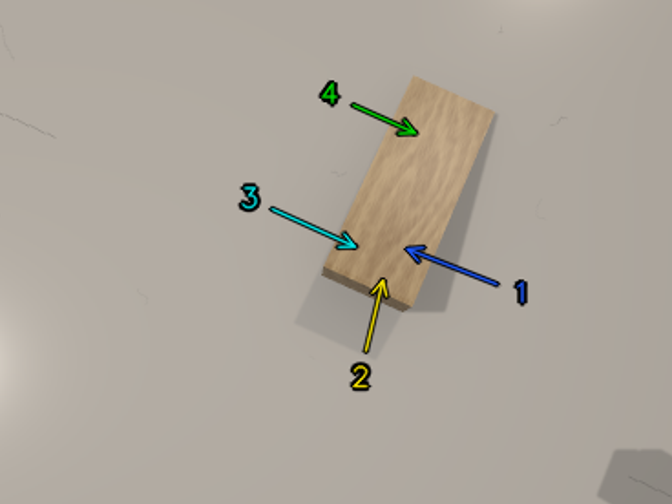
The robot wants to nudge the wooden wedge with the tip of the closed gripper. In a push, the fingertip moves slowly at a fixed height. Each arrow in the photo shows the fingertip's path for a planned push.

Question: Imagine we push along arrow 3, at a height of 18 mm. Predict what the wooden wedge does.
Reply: It slides, and turns counterclockwise by about 20° (seen from above).

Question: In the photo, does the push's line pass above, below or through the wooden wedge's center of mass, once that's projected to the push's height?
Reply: Below it

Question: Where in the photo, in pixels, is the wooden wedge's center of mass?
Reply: (398, 215)

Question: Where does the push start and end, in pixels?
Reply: From (271, 208) to (354, 246)
